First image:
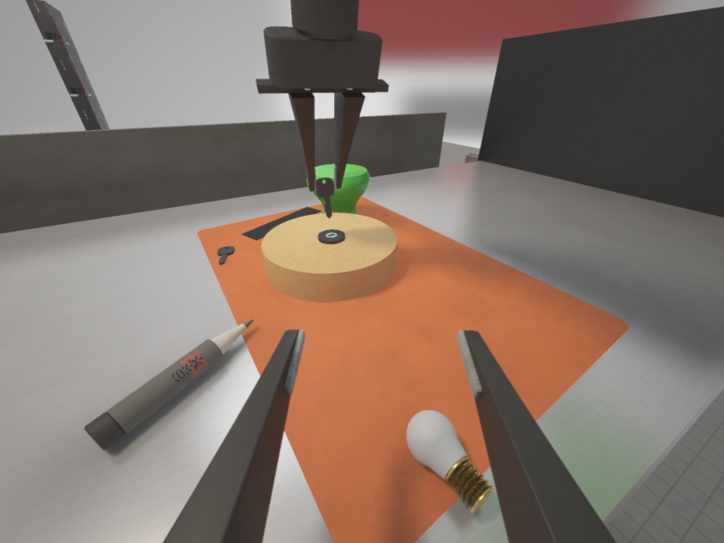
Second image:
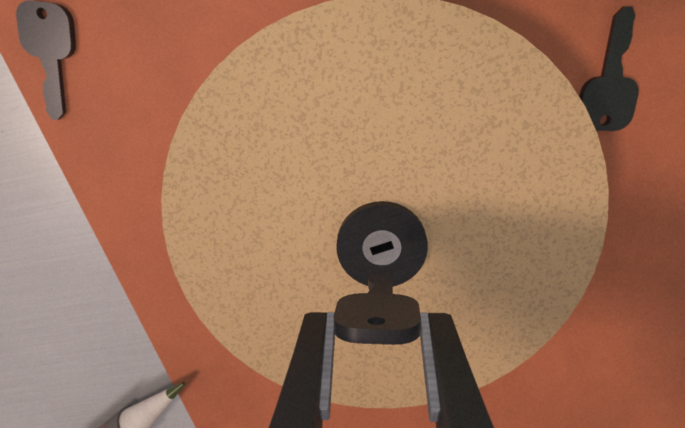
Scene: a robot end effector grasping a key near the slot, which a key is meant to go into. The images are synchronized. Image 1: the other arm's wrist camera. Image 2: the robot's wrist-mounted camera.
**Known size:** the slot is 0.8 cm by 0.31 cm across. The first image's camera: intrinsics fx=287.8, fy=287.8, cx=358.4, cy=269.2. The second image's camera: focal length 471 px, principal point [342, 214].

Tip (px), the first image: [329, 218]
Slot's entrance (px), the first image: [331, 235]
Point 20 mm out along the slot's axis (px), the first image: [330, 218]
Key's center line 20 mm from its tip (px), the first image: [326, 200]
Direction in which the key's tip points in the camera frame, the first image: [0.10, 0.90, 0.43]
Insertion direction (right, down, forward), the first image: [0.00, 0.84, 0.53]
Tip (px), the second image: [380, 268]
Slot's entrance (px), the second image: [381, 248]
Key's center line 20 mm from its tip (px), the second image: [378, 294]
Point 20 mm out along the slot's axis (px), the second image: [383, 275]
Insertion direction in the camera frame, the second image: [0.05, -0.36, 0.93]
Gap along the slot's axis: 20.0 mm
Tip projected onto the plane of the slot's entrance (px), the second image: [379, 241]
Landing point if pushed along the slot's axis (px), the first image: [330, 234]

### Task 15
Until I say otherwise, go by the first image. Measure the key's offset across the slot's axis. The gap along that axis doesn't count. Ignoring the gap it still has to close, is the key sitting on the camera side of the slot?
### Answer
No

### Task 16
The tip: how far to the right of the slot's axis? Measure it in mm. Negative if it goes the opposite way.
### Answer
-1.5

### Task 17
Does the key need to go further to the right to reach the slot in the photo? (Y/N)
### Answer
Y

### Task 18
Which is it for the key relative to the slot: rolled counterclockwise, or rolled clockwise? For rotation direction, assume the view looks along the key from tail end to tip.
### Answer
Clockwise

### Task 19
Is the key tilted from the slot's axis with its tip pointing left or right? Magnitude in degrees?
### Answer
Right, 4.5°

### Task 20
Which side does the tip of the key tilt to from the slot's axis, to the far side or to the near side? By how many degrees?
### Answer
Near side, 7.4°

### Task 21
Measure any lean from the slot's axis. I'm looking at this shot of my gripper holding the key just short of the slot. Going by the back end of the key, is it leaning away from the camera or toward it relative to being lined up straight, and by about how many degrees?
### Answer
Away from the camera, 7.4°
